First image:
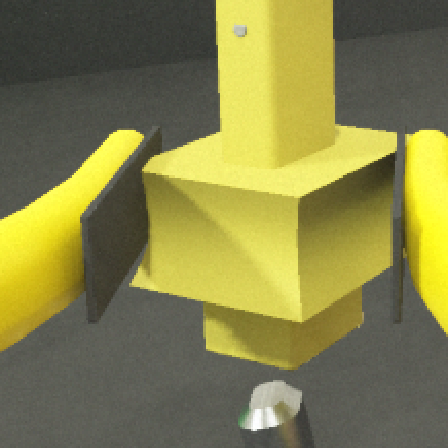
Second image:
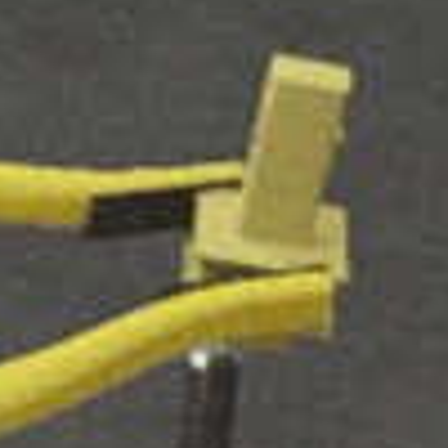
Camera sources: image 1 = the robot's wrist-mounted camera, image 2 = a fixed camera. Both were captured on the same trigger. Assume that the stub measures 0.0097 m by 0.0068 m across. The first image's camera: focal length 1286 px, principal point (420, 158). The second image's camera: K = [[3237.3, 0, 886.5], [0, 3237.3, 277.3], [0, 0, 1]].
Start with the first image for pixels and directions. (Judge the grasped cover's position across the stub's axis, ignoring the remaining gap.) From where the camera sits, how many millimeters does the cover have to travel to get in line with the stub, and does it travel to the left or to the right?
4 mm, to the left

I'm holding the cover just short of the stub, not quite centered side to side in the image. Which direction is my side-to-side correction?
Leftward.

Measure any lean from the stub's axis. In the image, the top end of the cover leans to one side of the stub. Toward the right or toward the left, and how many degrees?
Toward the right, 12°

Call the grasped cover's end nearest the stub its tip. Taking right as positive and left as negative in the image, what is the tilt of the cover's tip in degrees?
-12°

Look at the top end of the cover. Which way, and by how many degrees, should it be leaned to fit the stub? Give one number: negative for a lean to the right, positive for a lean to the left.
+12°

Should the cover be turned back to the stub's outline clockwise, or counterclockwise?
counterclockwise

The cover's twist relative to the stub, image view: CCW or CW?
CW

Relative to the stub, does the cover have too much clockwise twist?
Yes.

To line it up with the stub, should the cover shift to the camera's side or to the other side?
the camera's side

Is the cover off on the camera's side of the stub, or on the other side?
the other side

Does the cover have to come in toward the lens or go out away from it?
in

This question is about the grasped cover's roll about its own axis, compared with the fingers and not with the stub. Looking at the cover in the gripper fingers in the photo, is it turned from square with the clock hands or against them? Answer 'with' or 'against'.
with

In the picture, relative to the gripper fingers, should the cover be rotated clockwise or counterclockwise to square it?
It should be rotated counterclockwise.

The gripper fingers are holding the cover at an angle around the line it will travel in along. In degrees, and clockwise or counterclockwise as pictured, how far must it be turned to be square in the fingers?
28 degrees, counterclockwise
